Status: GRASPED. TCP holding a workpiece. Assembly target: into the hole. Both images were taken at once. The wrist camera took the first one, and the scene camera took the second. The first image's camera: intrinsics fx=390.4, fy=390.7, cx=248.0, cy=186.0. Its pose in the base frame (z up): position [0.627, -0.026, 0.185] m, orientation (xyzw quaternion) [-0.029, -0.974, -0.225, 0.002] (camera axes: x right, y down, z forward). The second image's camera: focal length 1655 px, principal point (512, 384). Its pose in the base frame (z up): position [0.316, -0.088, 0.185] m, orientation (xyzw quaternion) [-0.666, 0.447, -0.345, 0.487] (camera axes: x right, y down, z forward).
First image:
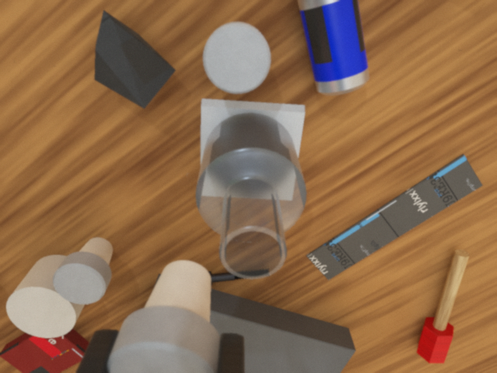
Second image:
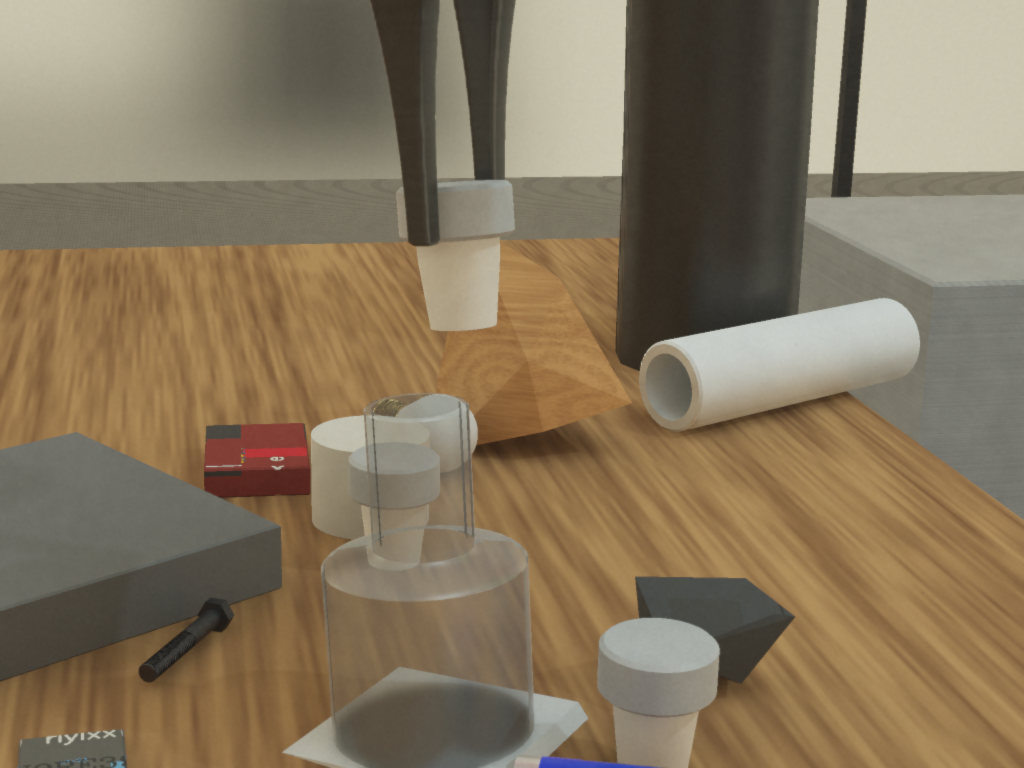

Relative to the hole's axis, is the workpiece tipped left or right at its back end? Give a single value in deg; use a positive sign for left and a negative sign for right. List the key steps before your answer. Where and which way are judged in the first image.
Tip at (186, 278)
20 mm back along its center line: (171, 335)
If it were straight, that would be at (176, 332)
The difference has a component of 5.2 px left
At about 3.89 px/mm, that's 5.2 / 3.89 = 1.3 mm
Its back end leans asin(1.3 / 20) = 4° that way, so its tip points right
Answer: 4

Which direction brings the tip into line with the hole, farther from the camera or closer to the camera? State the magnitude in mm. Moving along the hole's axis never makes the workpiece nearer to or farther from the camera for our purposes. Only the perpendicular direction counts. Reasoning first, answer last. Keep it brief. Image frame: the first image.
The first image: tip at (186, 278), hole at (253, 254)
The second image: tip at (463, 326), hole at (416, 406)
Let g be the gap along the axis, d the offset away from the first image's camera, and s the offset to the right in the first image
s ≈ -20.6 mm
In the first image it looks 6.4 mm out along the axis: 0.64 g + 0.76 d + 0.09 s = 6.4
In the second image it looks 17.4 mm out along the axis: 0.96 g + 0.15 d - 0.22 s = 17.4
Solving: g = 13.5 mm, d = -0.5 mm
Answer: 0.5 mm farther

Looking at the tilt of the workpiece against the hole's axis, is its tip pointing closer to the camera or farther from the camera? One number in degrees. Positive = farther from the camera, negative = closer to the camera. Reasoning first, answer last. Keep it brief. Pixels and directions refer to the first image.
If it were straight, the workpiece would be seen about 44° from end-on
It's seen about 48° from end-on
Its back end leans 48 - 44 = 4° farther from the camera, so its tip points closer to the camera
Answer: -4
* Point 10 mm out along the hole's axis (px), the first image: (253, 275)
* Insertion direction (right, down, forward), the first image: [-0.01, -0.50, 0.87]
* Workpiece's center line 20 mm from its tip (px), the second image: (457, 237)
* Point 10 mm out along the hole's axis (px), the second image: (413, 361)
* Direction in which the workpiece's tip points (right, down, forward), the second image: [0.06, 0.98, 0.17]
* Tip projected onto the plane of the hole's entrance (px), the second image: (466, 383)
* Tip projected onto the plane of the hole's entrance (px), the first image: (191, 249)
